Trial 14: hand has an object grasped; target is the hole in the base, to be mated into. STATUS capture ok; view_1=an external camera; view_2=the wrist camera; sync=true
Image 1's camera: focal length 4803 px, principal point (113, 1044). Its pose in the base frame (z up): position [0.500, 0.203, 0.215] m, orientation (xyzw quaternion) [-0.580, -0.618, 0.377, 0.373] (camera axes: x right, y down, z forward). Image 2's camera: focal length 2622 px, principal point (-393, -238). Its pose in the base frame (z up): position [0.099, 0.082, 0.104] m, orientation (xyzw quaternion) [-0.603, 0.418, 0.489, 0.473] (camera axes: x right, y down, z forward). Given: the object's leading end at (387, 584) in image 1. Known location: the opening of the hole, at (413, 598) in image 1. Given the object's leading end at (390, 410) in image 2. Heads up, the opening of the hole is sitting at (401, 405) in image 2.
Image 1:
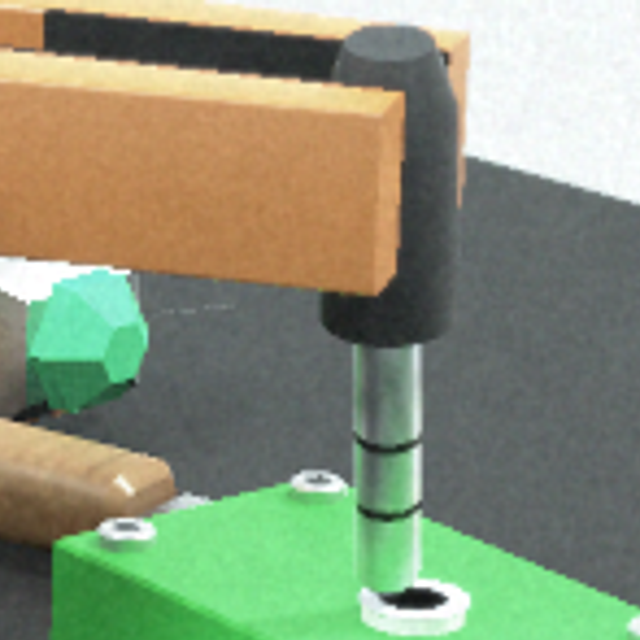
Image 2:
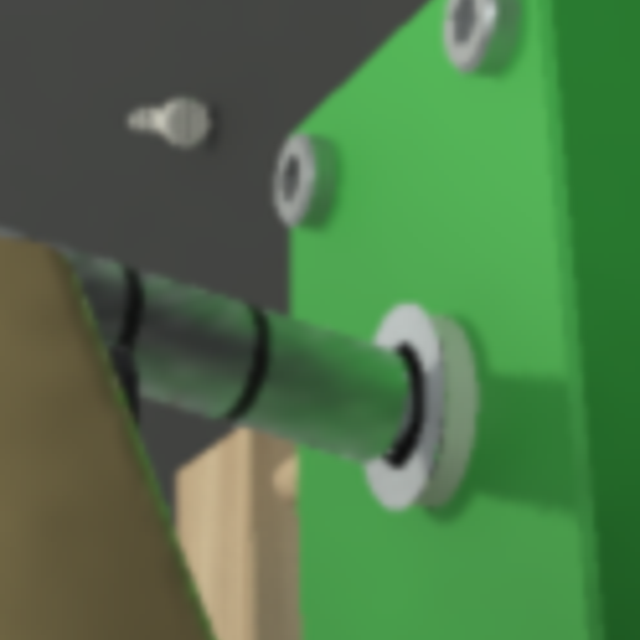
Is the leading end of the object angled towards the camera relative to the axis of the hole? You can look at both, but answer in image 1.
no

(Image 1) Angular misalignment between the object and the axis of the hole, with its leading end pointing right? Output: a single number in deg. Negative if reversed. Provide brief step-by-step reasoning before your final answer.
Leading end at (387, 584)
50 mm back along its center line: (389, 125)
If it were straight, that would be at (412, 95)
The difference has a component of 21.2 px left
At about 10.49 px/mm, that's 21.2 / 10.49 = 2.0 mm
Its back end leans asin(2.0 / 50) = 2° that way, so its leading end points right
Final answer: 2

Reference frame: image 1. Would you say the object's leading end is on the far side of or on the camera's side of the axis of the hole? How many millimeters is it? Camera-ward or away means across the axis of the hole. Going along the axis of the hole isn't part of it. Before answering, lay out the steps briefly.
Image 1: leading end at (387, 584), hole at (413, 598)
Image 2: leading end at (390, 410), hole at (401, 405)
Let g be the gap along the axis, d the offset away from image 1's camera, and s the offset to the right in image 1
s ≈ -2.8 mm
In image 1 it looks 1.3 mm out along the axis: 0.94 g + 0.35 d = 1.3
In image 2 it looks 0.3 mm across the axis (down is positive): 0.91 d - 0.41 s = 0.3
Solving: g = 1.7 mm, d = -0.9 mm
Final answer: 0.9 mm to the camera's side
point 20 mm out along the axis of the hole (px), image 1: (424, 409)
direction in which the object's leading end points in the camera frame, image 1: [0.03, 0.81, 0.58]
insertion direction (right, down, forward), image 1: [-0.02, 0.90, 0.44]
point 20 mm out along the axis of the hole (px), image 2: (52, 353)
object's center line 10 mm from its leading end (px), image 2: (225, 359)
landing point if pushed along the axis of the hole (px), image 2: (421, 415)
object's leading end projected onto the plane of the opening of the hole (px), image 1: (386, 600)
